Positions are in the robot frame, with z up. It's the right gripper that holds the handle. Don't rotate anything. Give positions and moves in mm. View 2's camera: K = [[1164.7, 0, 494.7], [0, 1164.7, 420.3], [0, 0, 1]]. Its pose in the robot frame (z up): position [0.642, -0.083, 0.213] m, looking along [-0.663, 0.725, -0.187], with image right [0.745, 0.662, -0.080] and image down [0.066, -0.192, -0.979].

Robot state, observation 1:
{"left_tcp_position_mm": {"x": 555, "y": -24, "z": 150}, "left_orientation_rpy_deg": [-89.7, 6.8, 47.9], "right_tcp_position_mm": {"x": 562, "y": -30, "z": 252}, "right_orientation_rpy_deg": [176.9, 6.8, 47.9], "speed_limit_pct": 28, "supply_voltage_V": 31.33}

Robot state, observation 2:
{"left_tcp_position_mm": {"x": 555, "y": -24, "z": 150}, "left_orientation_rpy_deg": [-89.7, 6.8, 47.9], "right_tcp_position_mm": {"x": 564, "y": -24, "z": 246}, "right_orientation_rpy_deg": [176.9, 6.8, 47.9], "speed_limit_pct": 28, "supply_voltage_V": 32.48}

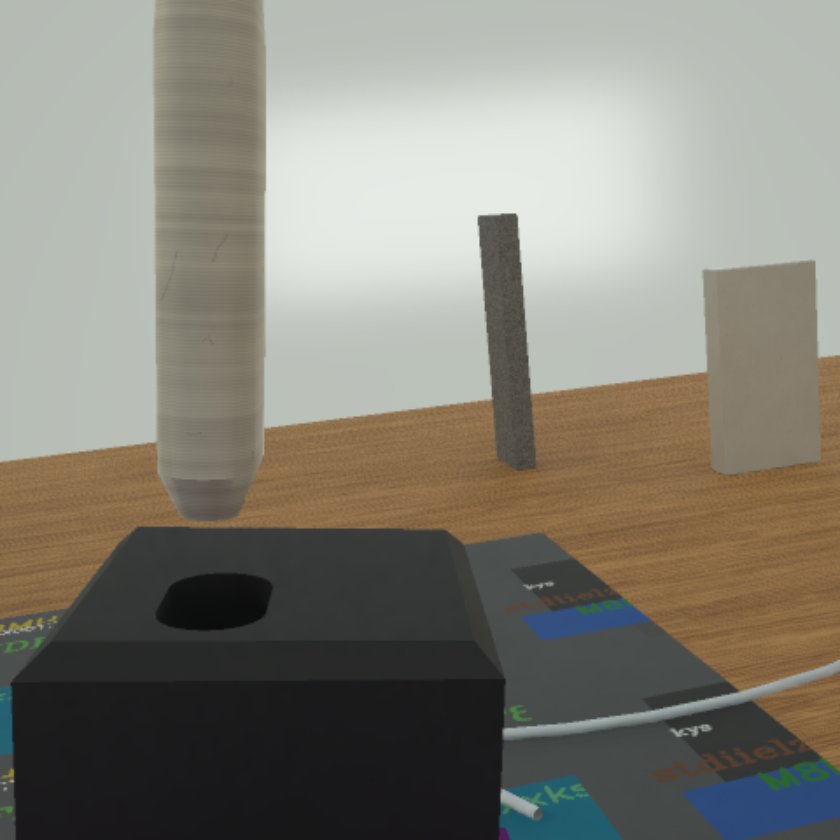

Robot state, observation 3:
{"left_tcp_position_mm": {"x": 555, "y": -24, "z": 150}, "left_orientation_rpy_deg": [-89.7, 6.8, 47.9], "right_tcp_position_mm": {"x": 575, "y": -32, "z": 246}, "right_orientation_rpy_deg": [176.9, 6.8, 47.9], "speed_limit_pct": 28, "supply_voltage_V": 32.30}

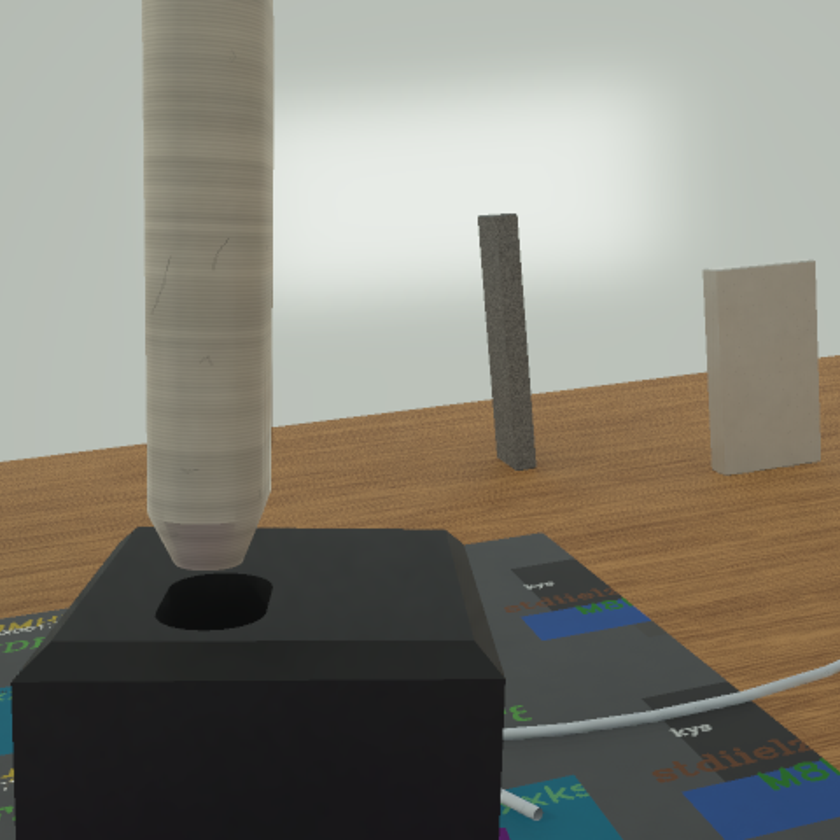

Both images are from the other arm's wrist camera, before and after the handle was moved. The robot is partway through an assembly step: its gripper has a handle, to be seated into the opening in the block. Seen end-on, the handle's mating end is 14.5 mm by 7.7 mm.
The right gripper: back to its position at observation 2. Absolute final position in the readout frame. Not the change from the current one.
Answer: {"x": 564, "y": -24, "z": 246}
